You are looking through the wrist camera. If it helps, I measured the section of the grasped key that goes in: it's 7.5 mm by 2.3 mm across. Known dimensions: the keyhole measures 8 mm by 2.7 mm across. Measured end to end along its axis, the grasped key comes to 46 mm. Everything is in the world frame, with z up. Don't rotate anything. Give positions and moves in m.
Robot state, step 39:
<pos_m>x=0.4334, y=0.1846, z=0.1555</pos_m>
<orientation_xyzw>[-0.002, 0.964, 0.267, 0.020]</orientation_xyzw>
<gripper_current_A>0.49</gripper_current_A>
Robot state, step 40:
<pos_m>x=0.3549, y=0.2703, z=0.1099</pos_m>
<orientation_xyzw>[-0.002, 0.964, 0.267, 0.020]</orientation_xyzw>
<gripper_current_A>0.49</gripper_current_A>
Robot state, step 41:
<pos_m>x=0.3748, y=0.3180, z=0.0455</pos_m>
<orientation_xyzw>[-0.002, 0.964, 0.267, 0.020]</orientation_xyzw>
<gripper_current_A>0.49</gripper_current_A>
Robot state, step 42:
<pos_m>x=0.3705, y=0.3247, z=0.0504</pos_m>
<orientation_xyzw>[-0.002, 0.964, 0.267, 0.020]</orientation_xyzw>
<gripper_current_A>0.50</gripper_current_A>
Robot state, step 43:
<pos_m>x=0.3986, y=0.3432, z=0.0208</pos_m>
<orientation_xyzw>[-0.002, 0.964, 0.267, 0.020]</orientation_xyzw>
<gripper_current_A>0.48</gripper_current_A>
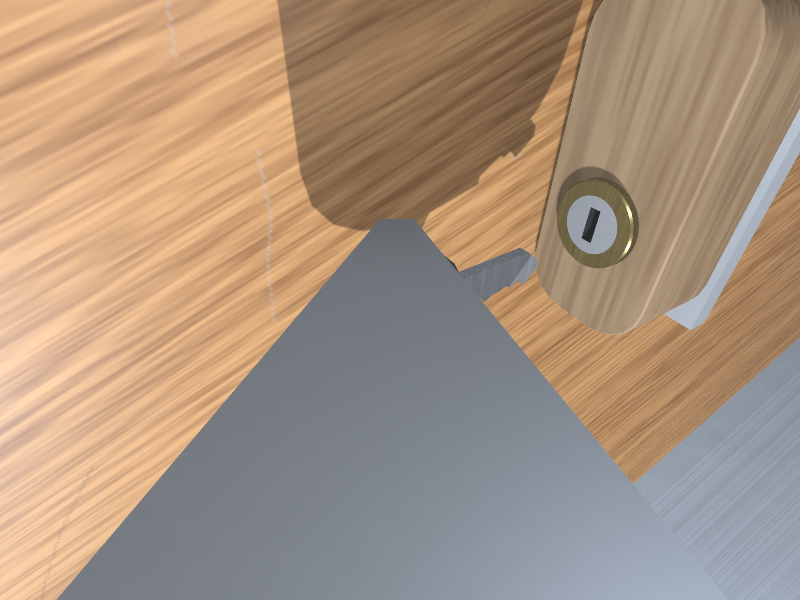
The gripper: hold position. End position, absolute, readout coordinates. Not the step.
x=0.3986, y=0.3432, z=0.0208

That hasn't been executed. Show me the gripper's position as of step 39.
x=0.4334, y=0.1846, z=0.1555

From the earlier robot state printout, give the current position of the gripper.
x=0.3986, y=0.3432, z=0.0208
